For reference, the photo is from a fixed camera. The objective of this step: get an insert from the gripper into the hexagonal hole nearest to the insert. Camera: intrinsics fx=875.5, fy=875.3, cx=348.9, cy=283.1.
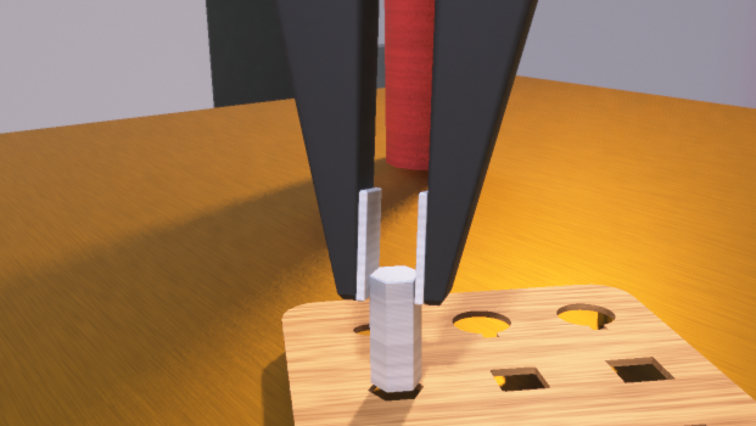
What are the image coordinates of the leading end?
[396, 382]
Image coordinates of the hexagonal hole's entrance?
[396, 388]
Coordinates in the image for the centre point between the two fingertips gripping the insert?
[395, 298]
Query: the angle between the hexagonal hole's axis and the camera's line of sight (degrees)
63°
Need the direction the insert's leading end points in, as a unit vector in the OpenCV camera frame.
[0.02, 0.94, 0.35]
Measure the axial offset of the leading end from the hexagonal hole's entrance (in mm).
2 mm
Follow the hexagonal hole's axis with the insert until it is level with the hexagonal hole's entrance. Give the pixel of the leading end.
[396, 388]
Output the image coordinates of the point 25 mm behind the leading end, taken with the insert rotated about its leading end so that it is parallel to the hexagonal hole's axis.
[395, 291]
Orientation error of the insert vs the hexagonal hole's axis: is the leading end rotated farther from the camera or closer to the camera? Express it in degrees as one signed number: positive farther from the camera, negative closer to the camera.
0
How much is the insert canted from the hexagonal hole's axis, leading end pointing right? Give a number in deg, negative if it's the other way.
0
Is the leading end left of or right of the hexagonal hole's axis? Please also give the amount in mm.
0 mm
